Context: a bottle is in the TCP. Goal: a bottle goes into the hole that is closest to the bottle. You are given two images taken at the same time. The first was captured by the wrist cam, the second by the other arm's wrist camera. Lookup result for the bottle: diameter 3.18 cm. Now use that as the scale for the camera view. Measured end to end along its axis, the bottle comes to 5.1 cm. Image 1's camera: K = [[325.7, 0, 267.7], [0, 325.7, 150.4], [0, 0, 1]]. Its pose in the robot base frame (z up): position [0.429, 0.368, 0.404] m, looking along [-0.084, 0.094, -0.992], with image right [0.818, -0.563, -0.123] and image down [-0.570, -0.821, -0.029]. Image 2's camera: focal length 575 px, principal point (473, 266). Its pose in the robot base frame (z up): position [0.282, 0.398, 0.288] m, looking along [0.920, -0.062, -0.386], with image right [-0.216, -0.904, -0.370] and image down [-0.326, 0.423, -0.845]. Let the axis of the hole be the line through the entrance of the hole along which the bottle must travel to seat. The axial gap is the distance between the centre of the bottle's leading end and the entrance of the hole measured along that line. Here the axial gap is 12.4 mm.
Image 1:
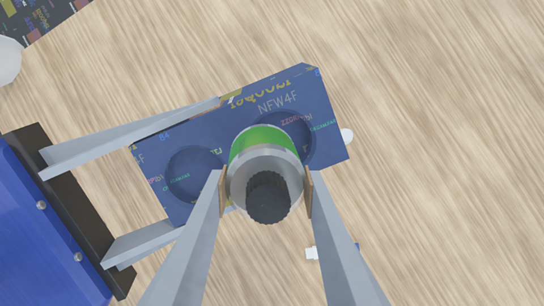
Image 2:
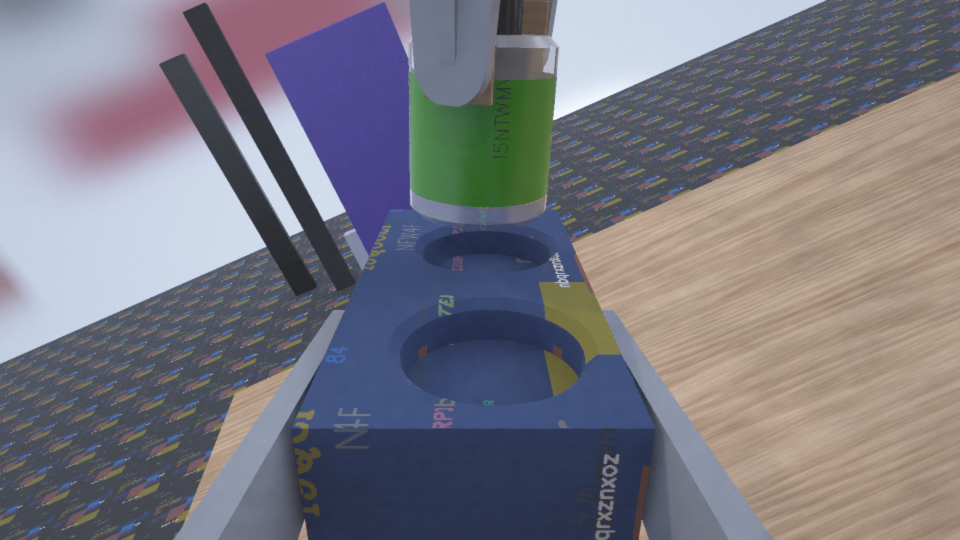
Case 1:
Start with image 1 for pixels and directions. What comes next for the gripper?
Shift the bottle 10 mm to the right. Then push it straight in.

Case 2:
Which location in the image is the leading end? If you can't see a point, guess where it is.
(262, 154)

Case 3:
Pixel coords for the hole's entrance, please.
(281, 143)

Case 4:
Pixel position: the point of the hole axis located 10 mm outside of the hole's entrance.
(282, 149)

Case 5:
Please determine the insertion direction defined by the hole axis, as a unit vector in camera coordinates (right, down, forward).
[-0.05, -0.31, 0.95]

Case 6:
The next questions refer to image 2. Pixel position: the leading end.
(477, 210)

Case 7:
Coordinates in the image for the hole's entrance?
(486, 245)

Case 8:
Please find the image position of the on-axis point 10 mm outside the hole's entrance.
(486, 208)

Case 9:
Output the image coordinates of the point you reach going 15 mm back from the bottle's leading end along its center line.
(480, 147)

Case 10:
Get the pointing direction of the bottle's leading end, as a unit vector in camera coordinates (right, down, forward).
[-0.03, 0.92, 0.39]

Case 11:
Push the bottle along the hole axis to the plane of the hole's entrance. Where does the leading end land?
(477, 259)

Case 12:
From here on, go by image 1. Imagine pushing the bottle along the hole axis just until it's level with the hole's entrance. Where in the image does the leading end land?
(262, 146)

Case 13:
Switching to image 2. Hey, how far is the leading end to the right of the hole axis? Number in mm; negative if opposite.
-2

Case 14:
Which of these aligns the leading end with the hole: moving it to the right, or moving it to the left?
right

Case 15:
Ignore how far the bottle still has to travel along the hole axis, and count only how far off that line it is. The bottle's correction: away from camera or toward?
Away from the camera.

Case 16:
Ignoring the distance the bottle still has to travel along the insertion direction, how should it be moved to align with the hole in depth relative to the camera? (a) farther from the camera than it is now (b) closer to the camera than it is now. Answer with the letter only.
a
